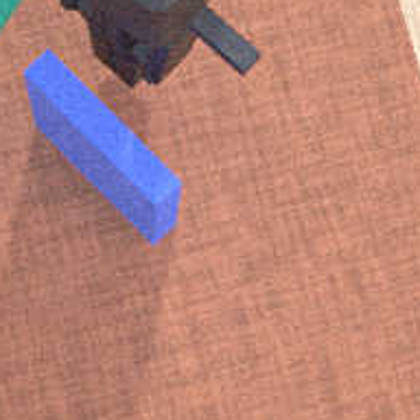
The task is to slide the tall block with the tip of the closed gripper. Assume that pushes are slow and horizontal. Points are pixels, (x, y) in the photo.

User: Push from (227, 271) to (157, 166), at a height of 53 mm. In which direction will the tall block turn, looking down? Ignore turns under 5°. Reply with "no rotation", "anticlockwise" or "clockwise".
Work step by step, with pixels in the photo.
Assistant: In the photo, it goes mostly up.
The center of mass is at (103, 152). Projected to the push's height, it's at (103, 144).
The push's line passes right of the center of mass.
Pushing up, right of the center of mass, turns it counterclockwise.
Answer: anticlockwise
